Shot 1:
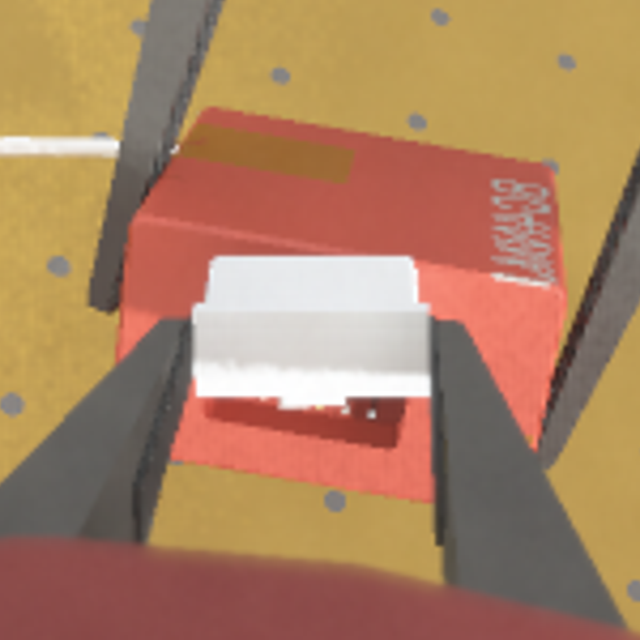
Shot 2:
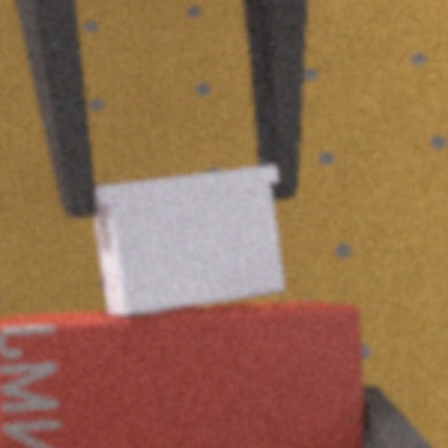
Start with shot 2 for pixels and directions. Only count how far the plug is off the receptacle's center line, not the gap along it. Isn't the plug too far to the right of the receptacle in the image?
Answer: Yes

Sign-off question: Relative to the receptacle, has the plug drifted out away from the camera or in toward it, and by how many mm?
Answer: In toward the camera, 12.2 mm

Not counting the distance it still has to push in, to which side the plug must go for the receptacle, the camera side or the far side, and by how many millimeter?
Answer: To the far side, 12.2 mm.

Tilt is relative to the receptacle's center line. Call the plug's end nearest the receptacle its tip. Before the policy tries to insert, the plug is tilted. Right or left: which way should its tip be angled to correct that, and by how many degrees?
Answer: Left, 6 degrees

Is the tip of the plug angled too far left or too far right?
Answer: Too far right
